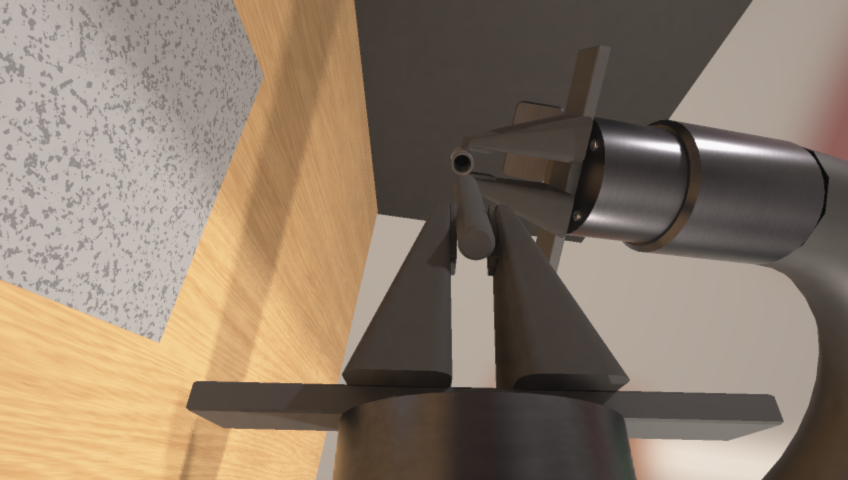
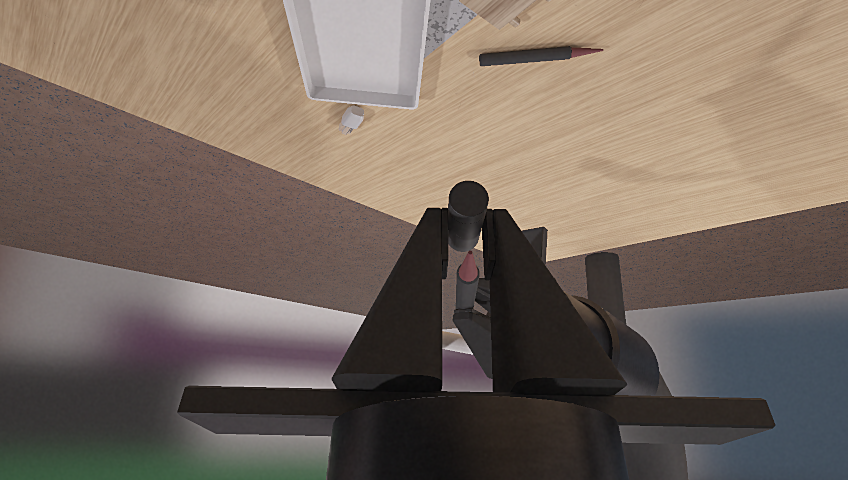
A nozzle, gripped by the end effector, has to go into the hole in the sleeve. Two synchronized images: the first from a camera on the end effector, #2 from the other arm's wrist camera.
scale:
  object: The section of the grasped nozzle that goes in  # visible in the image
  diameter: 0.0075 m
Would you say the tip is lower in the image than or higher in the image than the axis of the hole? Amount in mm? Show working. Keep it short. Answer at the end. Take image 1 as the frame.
Tip at [463, 175], hole at [462, 163]
Gap along the axis ≈ 12.9 mm
Pushed straight in, it lands at [462, 171]
Its miss has a component of 7.9 px toward the bottom of the picture
Scale that way ≈ 2.21 px/mm
Offset = 7.9 / 2.21 = 3.6 mm
Answer: 3.6 mm lower
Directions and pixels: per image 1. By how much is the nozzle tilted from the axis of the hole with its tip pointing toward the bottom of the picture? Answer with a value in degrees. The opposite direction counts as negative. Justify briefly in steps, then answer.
Tip at [463, 175]
50 mm back along its center line: [468, 203]
If it were straight, that would be at [465, 197]
The difference has a component of 6.3 px toward the bottom of the picture
At about 3.04 px/mm, that's 6.3 / 3.04 = 2.1 mm
Its back end leans asin(2.1 / 50) = 2° that way, so its tip points toward the top of the picture
Answer: -2
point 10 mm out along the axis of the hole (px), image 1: [462, 166]
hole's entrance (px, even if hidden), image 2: [462, 236]
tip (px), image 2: [470, 252]
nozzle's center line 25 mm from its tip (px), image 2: [468, 274]
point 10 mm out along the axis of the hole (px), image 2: [460, 247]
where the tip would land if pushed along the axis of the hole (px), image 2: [473, 239]
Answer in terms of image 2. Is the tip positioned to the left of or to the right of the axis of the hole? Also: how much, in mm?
3.6 mm right
